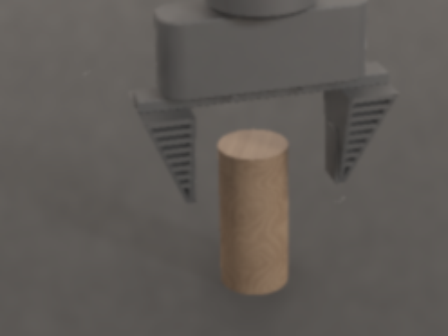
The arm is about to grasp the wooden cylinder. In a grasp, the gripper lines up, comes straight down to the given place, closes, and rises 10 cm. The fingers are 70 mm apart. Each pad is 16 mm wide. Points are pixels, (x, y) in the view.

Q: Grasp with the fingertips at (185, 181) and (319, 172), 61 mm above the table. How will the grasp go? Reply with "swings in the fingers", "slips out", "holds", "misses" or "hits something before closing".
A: holds
